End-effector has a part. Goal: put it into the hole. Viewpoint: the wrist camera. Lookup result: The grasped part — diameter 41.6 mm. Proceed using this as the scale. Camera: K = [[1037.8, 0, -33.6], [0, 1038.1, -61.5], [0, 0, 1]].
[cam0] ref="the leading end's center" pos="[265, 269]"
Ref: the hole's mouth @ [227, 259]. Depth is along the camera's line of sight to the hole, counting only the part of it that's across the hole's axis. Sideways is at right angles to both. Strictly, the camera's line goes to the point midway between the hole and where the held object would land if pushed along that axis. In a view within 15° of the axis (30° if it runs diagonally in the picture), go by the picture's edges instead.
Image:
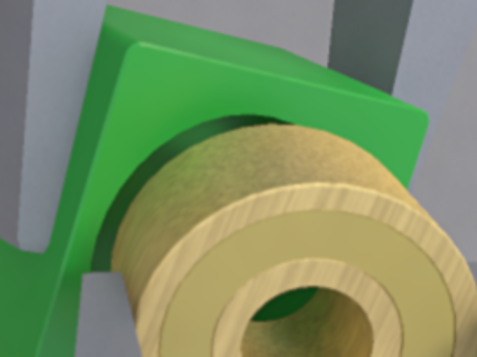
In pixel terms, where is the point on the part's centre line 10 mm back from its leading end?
[289, 313]
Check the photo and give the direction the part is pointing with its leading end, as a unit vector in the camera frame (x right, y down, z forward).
[-0.01, -0.23, 0.97]
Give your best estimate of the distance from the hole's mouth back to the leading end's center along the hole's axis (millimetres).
6.2
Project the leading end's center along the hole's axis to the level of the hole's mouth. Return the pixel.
[240, 249]
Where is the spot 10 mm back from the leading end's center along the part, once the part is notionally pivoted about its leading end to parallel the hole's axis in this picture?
[311, 306]
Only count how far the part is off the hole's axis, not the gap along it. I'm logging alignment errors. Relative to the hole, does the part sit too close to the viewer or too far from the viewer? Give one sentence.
It sits too far from the viewer.
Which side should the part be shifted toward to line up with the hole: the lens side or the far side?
the lens side
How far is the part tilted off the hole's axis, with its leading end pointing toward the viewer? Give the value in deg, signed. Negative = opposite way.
-10
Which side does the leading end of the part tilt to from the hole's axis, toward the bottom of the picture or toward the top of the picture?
Up
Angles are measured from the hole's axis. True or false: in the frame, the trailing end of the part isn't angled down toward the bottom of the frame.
False
